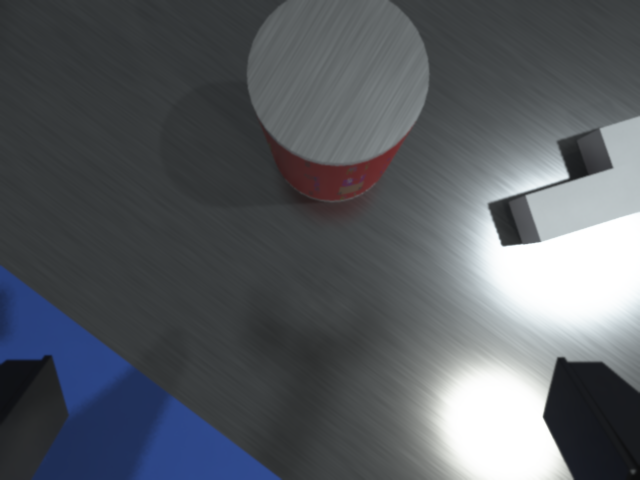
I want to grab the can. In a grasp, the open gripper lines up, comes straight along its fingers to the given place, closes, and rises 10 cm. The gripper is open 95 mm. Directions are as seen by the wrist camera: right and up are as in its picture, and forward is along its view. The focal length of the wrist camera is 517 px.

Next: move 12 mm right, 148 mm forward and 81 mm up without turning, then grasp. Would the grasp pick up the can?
Yes

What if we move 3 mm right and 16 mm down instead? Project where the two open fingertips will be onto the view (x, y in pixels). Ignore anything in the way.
(74, 466) and (561, 468)

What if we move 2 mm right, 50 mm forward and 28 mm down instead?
(153, 432) and (478, 433)

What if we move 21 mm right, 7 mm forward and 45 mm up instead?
(181, 158) and (634, 160)
